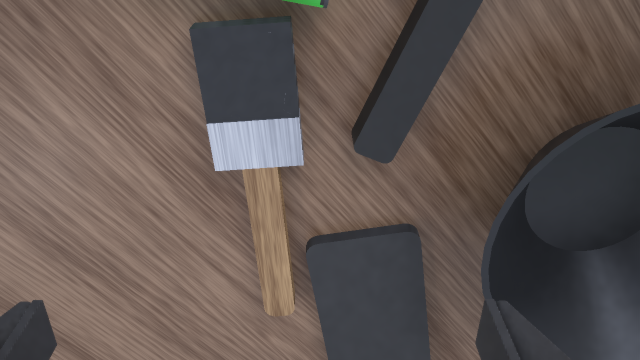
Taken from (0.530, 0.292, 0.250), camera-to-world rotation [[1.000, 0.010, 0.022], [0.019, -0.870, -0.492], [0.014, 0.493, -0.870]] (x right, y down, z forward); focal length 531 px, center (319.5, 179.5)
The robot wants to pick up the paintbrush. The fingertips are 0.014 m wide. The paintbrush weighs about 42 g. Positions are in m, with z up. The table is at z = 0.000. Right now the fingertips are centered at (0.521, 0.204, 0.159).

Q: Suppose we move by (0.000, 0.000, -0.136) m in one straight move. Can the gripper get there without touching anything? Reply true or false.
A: true
